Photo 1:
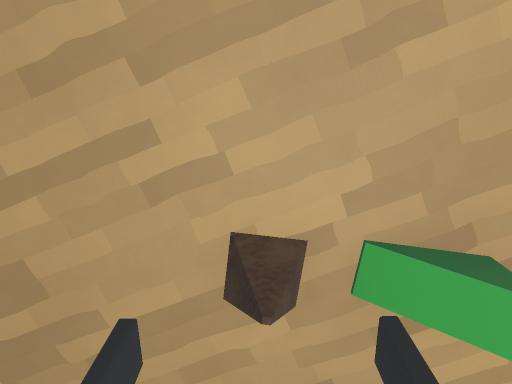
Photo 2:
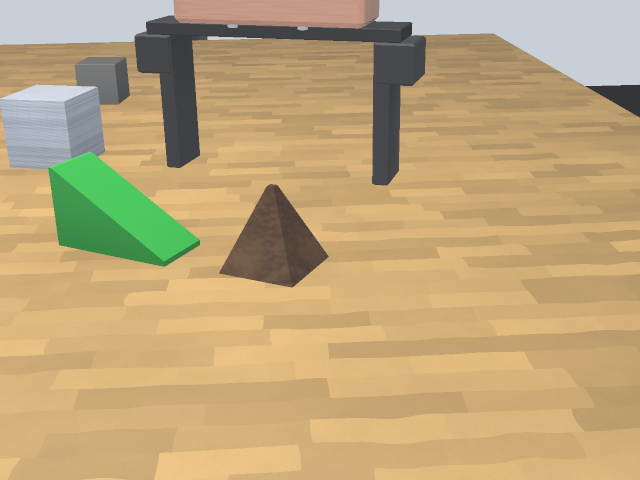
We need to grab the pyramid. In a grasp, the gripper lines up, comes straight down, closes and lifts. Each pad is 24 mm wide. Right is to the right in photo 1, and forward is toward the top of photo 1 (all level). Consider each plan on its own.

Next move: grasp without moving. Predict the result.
The fingers miss it, and close on air.

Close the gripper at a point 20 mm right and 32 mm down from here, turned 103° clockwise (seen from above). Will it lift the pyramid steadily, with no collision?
Yes

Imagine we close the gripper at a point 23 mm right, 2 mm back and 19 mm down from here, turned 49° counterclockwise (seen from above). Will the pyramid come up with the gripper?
No
